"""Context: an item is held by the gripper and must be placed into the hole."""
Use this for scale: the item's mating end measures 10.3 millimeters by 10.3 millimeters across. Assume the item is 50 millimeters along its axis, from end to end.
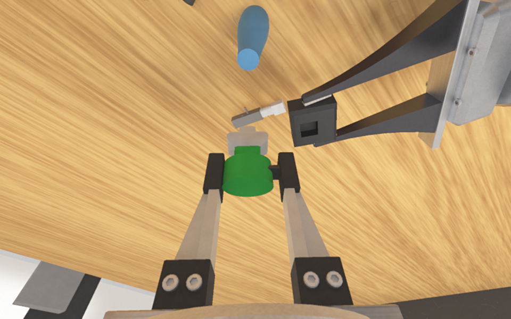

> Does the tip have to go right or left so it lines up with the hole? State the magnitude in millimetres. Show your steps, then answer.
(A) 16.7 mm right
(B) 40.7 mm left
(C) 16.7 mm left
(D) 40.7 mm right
Tip at (247, 130), hole at (309, 129)
Gap along the axis ≈ 0.3 mm
Pushed straight in, it lands at (247, 130)
Its miss has a component of 61.1 px left
Scale that way ≈ 1.5 px/mm
Offset = 61.1 / 1.5 = 40.7 mm
So: D

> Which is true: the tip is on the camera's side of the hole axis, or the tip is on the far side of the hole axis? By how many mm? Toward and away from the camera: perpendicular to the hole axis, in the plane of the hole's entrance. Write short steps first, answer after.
Tip at (247, 130), hole at (309, 129)
Gap along the axis ≈ 0.3 mm
Pushed straight in, it lands at (247, 130)
Its miss has a component of 9.5 px towards the camera
Scale that way ≈ 1.2 px/mm
Offset = 9.5 / 1.2 = 7.9 mm
So: camera's side, 7.9 mm

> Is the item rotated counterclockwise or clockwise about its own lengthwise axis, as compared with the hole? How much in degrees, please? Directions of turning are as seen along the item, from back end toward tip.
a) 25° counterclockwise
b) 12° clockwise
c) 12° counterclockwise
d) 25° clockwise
b

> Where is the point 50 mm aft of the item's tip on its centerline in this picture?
(248, 187)

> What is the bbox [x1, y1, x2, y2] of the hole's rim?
[300, 121, 318, 137]

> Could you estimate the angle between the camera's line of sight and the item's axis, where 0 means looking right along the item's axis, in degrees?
35°

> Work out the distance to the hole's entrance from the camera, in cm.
16.4 cm

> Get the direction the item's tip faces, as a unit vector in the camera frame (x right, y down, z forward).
[-0.03, -0.67, 0.74]

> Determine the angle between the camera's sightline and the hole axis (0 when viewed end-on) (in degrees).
39°
